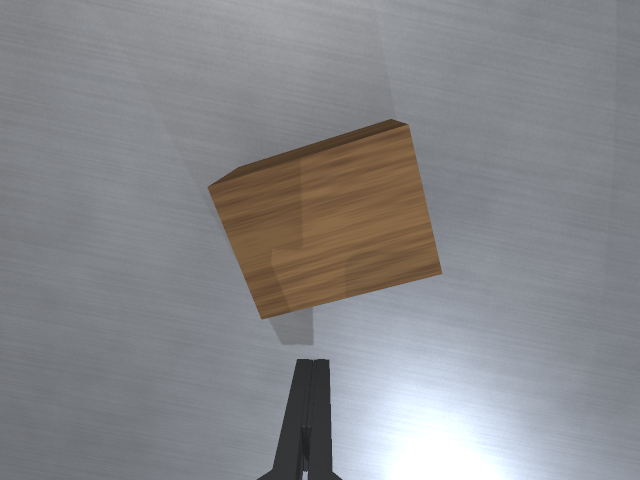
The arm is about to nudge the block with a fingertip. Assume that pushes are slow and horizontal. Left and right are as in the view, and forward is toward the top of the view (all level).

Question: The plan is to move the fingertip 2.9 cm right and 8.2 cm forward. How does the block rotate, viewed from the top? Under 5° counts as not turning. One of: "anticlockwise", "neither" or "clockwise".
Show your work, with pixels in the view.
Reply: The push goes from (313, 379) to (396, 182).
In the view, it goes mostly up.
The center of mass is at (329, 214). Projected to the push's height, it's at (329, 208).
The push's line passes right of the center of mass.
Pushing up, right of the center of mass, turns it counterclockwise.
Answer: anticlockwise

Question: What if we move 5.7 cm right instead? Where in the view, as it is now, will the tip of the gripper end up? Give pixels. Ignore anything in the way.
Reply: (453, 383)
